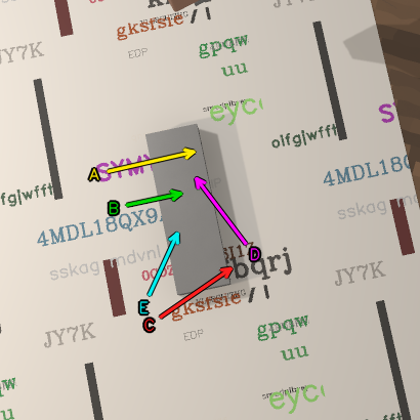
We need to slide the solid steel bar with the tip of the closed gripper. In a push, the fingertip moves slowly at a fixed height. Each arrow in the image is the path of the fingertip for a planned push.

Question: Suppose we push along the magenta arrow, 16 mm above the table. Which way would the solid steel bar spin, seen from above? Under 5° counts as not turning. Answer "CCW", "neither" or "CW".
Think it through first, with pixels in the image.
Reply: The push goes from (245, 243) to (196, 178).
In the image, it goes mostly up.
The center of mass is at (188, 209).
The push's line passes right of the center of mass.
Pushing up, right of the center of mass, turns it counterclockwise.
Answer: CCW
